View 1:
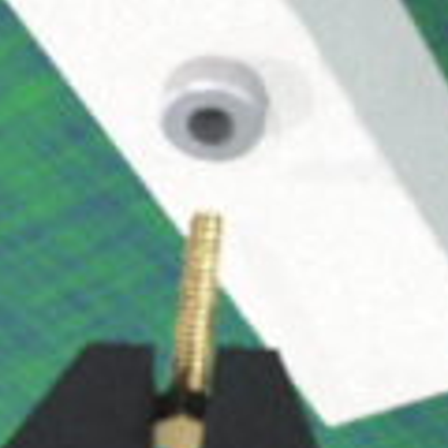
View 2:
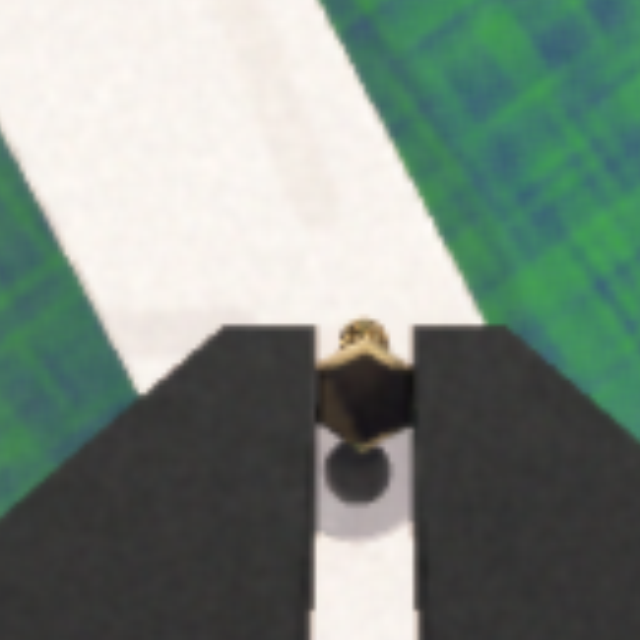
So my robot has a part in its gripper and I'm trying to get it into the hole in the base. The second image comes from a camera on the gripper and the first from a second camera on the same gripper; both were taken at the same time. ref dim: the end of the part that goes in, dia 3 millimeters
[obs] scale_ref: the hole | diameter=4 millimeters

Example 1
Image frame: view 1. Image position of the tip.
[207, 219]
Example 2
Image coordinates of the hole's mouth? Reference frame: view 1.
[211, 126]
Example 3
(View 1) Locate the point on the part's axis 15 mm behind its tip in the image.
[192, 350]
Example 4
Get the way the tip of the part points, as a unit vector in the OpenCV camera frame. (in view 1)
[-0.01, -0.73, 0.68]
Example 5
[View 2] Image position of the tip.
[364, 342]
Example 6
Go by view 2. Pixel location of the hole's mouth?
[357, 471]
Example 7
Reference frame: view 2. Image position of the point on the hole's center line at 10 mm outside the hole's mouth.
[356, 500]
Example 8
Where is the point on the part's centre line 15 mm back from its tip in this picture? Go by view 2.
[364, 375]
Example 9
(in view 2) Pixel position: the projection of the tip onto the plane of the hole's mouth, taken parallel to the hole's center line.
[364, 337]
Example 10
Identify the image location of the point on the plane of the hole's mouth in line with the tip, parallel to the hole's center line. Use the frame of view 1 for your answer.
[209, 198]
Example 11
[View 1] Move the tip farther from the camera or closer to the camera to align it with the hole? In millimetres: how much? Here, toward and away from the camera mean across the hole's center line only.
8 mm closer
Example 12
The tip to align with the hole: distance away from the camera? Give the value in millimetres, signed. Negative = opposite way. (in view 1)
-8
